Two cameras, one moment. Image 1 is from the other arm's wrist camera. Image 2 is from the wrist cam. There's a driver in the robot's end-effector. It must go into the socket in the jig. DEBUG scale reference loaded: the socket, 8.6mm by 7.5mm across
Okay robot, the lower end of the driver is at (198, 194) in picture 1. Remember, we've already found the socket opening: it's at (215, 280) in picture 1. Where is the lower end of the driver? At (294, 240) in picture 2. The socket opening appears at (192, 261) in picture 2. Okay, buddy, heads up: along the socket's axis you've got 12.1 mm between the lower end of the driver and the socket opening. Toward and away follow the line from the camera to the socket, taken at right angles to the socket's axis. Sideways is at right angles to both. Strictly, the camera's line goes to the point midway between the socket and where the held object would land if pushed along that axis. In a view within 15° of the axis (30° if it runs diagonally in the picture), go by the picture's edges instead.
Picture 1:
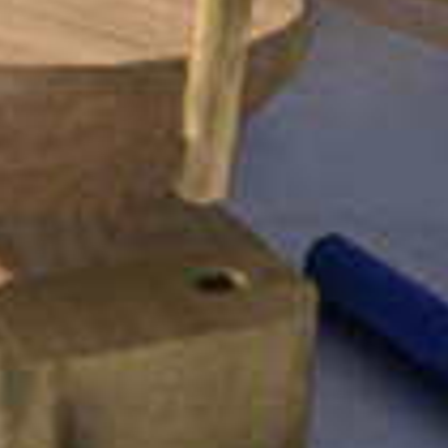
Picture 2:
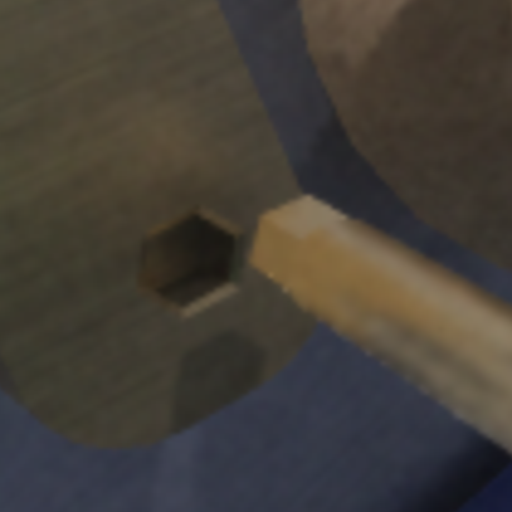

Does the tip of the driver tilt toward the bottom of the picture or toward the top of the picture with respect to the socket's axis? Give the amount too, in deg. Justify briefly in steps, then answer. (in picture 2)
Tip at (294, 240)
30 mm back along its center line: (439, 330)
If it were straight, that would be at (434, 292)
The difference has a component of 33.0 px toward the bottom of the picture
At about 14.02 px/mm, that's 33.0 / 14.02 = 2.4 mm
Its tail end leans asin(2.4 / 30) = 5° that way, so its tip points toward the top of the picture
So: up, 5 degrees
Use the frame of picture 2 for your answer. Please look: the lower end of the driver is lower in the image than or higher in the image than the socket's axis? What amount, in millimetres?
higher, 5.0 mm
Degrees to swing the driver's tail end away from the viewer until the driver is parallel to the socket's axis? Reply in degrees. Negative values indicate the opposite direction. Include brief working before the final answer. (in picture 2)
If it were straight, the driver would be seen about 21° from end-on
It's seen about 25° from end-on
Its tail end leans 25 - 21 = 4° away from the viewer, so its tip points toward the viewer
So: -4
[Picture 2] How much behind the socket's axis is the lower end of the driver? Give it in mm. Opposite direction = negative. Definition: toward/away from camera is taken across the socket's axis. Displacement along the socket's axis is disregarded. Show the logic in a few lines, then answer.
Picture 2: tip at (294, 240), socket at (192, 261)
Picture 1: tip at (198, 194), socket at (215, 280)
Let g be the gap along the axis, d the offset away from picture 2's camera, and s the offset downward in picture 2
s ≈ -5.0 mm
In picture 2 it looks 6.4 mm out along the axis: 0.33 g + 0.94 d + 0.04 s = 6.4
In picture 1 it looks 13.0 mm out along the axis: 0.9 g + 0.38 d - 0.21 s = 13.0
Solving: g = 12.1 mm, d = 2.8 mm
So: 2.8
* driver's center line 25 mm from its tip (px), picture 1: (219, 38)
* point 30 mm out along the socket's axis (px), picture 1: (221, 95)
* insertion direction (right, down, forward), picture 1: [-0.05, 0.90, 0.42]
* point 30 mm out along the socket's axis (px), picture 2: (310, 315)
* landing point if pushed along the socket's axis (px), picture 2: (248, 222)
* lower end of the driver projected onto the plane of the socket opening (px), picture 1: (196, 266)
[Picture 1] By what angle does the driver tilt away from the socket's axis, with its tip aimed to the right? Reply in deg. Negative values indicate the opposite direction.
-6
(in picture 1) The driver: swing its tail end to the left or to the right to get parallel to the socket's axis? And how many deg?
left, 6 degrees
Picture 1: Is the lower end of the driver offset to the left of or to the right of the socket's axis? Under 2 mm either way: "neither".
left
